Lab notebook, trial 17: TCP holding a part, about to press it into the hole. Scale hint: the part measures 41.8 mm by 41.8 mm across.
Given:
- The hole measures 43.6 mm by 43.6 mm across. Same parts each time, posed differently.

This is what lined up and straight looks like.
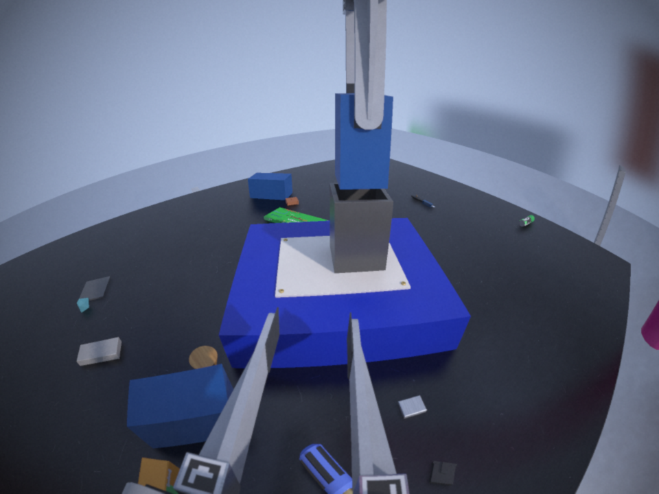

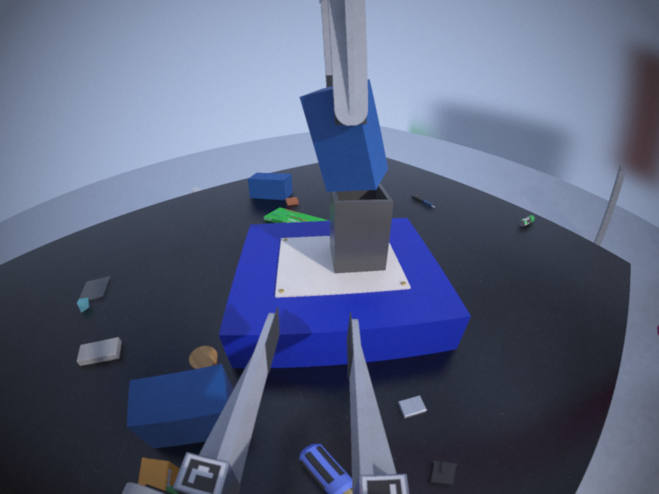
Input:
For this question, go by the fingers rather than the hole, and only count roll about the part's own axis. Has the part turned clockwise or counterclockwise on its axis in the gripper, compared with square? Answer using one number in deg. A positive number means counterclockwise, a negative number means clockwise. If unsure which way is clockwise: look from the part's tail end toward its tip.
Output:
-29

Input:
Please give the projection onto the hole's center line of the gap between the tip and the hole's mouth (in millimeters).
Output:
18.6 mm

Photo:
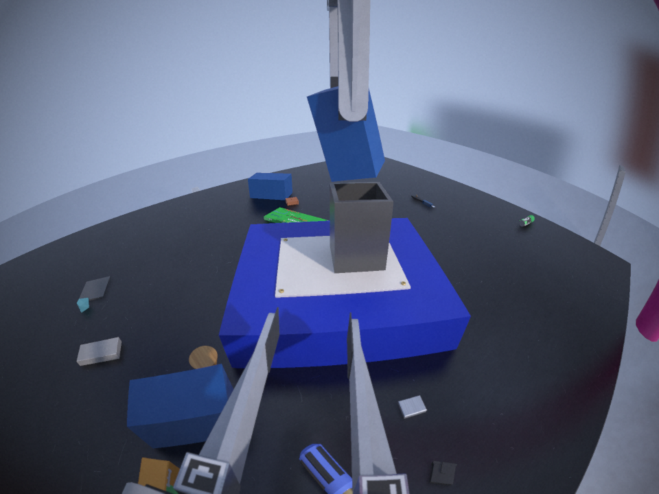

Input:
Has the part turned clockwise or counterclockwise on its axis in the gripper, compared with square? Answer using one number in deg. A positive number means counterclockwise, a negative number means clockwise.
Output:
-27

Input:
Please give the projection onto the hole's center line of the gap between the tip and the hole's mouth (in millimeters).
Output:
18.0 mm

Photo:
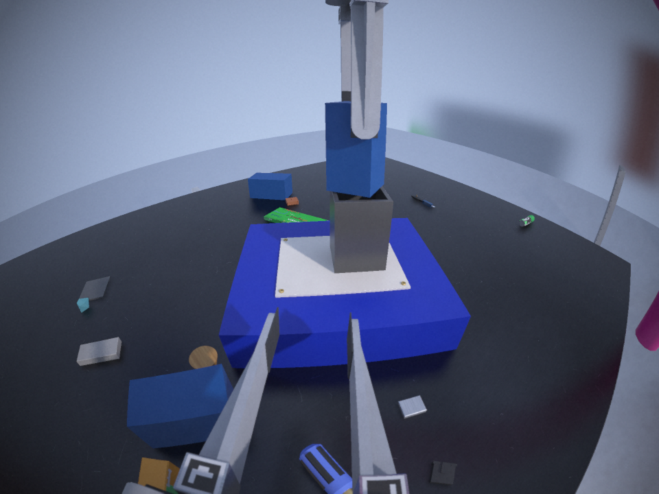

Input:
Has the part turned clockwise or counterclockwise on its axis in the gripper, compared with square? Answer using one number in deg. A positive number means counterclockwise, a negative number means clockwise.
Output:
-32

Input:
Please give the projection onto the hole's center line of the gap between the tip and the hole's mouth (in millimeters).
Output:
2.3 mm

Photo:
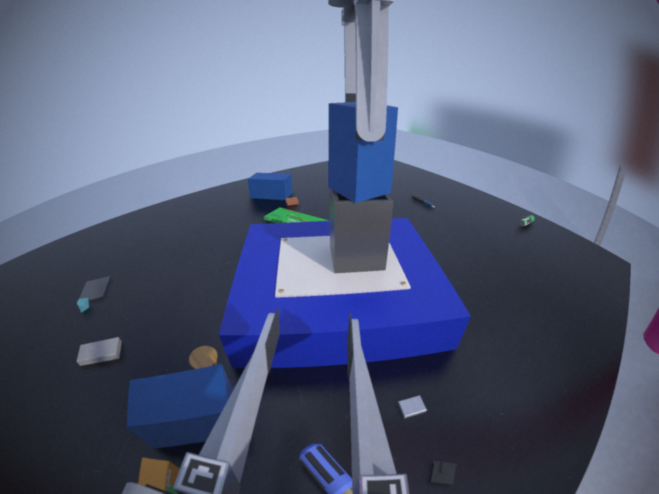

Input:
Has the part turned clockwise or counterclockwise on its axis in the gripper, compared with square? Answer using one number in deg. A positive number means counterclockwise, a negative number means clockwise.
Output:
29

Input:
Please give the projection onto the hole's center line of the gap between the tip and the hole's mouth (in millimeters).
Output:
1.1 mm

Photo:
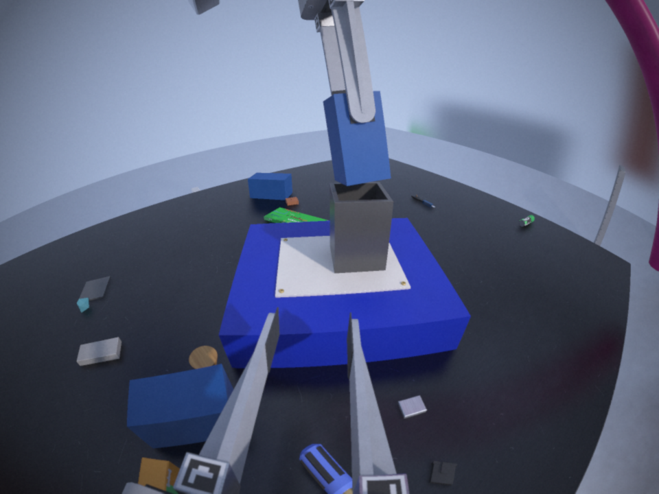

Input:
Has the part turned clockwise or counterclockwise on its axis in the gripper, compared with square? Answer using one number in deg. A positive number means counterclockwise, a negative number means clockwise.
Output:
0

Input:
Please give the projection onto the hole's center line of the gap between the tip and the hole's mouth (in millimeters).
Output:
9.4 mm

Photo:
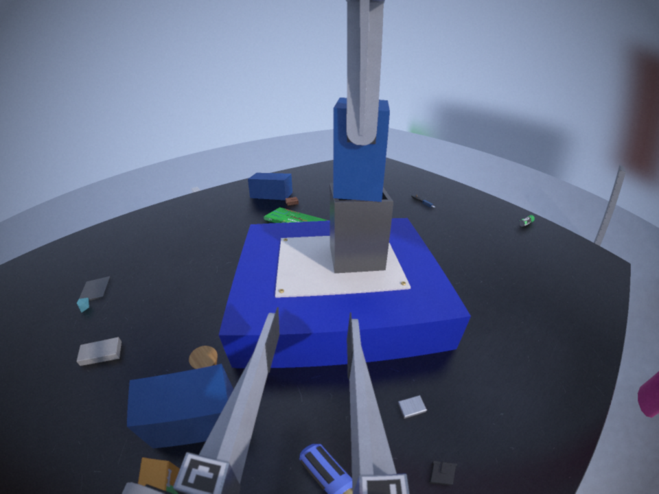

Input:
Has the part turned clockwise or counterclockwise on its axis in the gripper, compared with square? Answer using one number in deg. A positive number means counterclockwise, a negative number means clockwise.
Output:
0

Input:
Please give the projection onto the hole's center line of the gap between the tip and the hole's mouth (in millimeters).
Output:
3.7 mm

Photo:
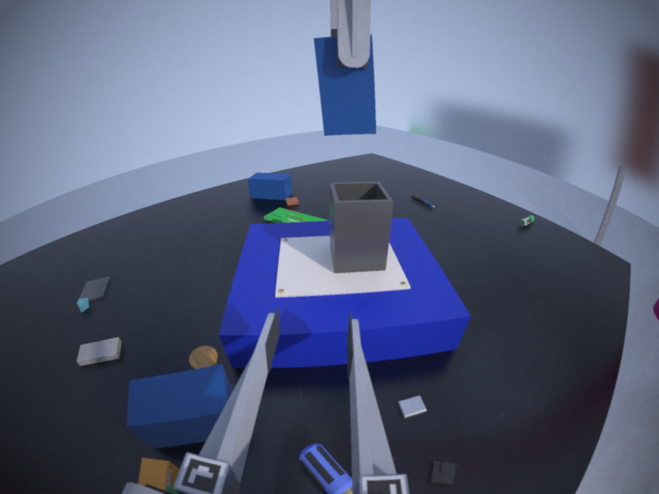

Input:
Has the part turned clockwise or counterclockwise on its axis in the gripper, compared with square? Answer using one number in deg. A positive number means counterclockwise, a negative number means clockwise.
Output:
-11

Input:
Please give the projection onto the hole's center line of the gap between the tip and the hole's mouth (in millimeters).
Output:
60.1 mm
